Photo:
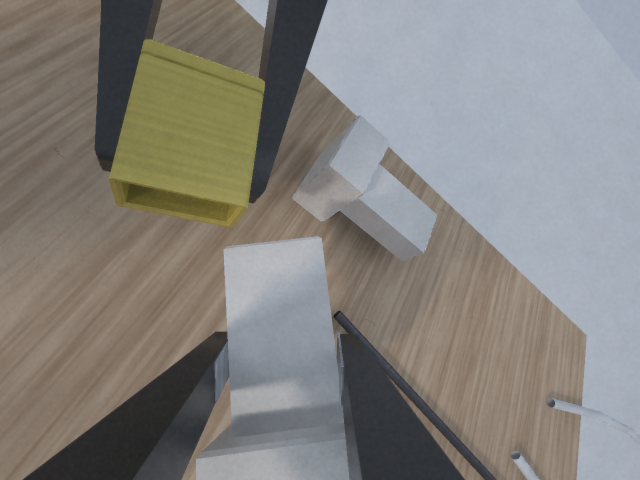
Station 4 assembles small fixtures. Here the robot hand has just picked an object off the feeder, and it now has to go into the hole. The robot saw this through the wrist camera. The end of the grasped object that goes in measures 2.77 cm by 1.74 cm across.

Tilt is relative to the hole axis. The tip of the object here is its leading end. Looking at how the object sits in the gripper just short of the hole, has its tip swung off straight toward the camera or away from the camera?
Its tip has swung 4° away from the camera.

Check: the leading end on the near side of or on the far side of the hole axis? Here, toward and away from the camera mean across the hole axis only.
far side

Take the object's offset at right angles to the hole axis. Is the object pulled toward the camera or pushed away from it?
pushed

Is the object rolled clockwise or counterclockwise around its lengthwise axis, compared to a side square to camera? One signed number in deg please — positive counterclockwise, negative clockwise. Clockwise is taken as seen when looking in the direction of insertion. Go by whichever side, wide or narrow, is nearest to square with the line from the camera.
5

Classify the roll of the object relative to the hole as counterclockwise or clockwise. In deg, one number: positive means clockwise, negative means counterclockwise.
-24

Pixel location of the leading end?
[275, 248]

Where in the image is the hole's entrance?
[180, 206]

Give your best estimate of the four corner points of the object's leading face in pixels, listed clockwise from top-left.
[227, 246], [318, 236], [317, 249], [238, 258]

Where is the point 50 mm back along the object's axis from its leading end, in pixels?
[291, 427]

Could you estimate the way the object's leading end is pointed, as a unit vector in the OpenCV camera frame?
[-0.12, -0.96, 0.27]

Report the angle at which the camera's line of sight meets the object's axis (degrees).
75°

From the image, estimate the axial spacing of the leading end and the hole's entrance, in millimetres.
7.0 mm

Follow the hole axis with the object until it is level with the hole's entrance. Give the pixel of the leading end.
[278, 226]

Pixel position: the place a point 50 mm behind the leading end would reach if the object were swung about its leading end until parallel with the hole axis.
[255, 427]

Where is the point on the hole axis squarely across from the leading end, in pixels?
[175, 230]
